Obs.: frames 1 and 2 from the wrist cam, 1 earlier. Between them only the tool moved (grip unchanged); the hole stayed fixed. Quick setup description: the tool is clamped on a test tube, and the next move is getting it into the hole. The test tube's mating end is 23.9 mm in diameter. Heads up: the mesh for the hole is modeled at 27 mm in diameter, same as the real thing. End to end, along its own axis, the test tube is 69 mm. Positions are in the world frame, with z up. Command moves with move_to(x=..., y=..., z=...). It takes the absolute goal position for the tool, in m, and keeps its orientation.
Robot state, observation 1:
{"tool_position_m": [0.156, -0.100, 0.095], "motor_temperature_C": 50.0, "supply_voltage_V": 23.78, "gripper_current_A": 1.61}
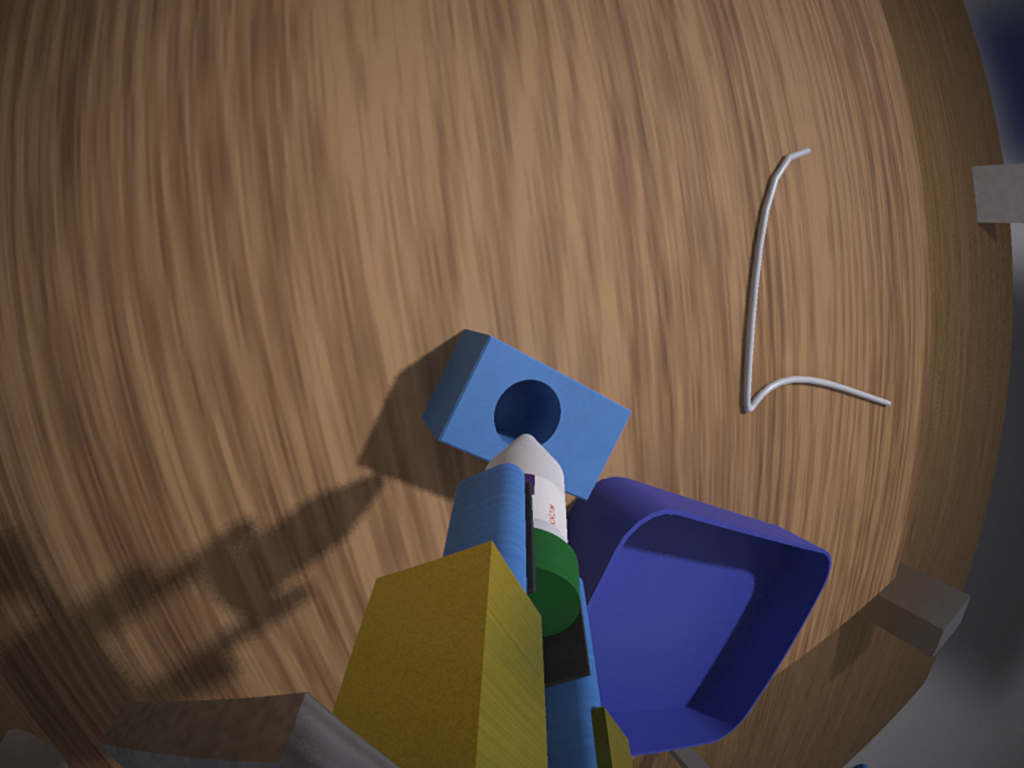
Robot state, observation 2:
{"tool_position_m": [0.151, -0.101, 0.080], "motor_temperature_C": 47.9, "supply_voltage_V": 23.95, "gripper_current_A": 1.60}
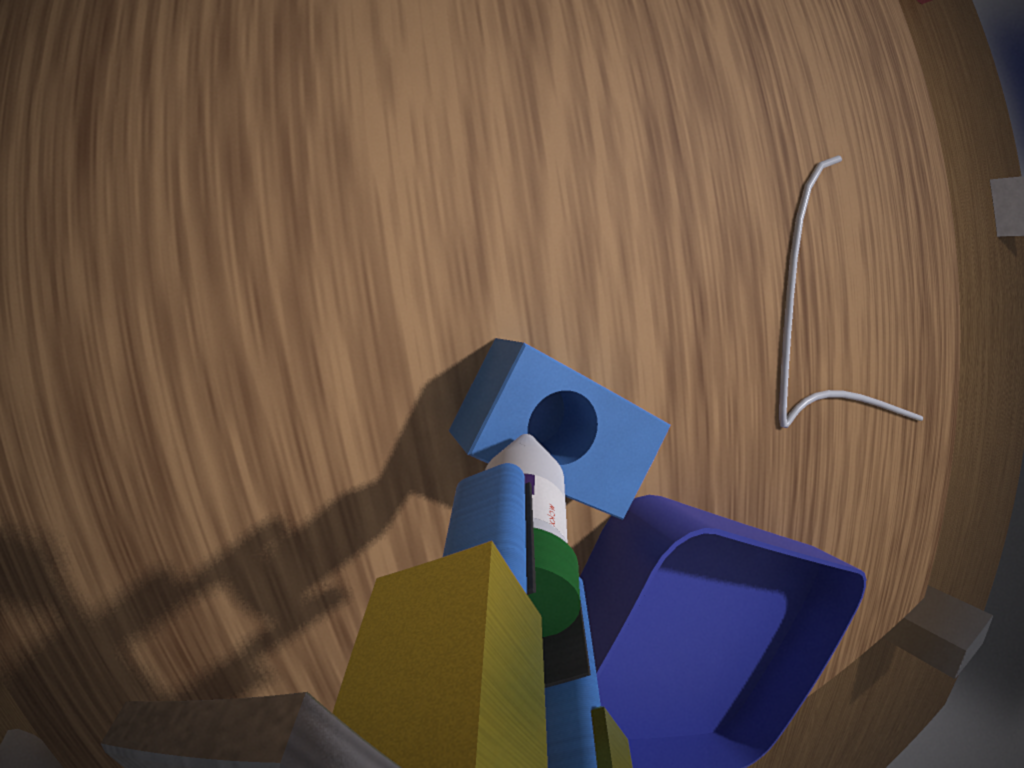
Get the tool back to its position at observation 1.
move_to(x=0.156, y=-0.100, z=0.095)
